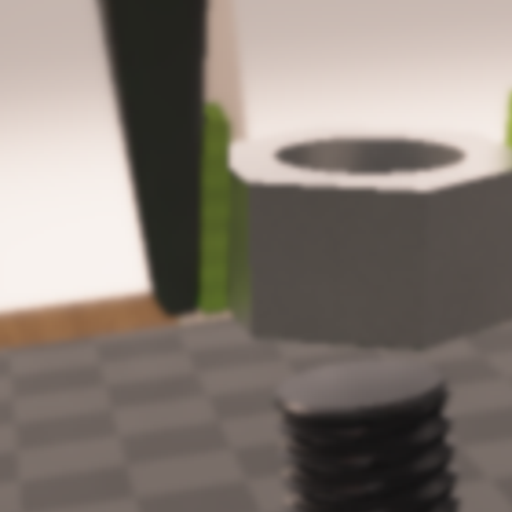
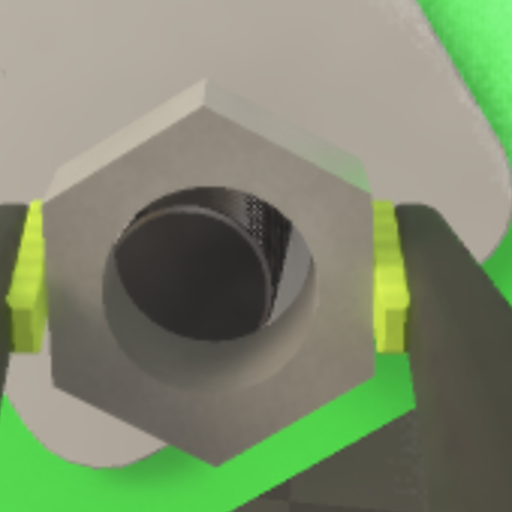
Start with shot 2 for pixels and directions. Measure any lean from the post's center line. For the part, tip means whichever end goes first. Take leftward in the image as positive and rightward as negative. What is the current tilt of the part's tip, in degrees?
4°

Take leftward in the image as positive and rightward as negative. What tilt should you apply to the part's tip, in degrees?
-4°

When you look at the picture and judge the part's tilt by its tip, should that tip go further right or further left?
The tip should go further right.

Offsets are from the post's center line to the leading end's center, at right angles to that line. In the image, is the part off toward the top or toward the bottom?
Top

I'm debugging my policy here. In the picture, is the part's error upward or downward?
Upward

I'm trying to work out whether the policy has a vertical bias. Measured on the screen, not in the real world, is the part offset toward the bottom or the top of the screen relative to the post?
Top

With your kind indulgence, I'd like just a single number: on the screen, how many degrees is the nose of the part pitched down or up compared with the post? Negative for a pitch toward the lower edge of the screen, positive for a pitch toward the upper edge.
+4°

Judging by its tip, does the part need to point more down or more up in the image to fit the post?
down

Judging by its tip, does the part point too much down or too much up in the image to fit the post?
up

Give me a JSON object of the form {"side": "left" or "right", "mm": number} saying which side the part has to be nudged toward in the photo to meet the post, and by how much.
{"side": "left", "mm": 2.9}
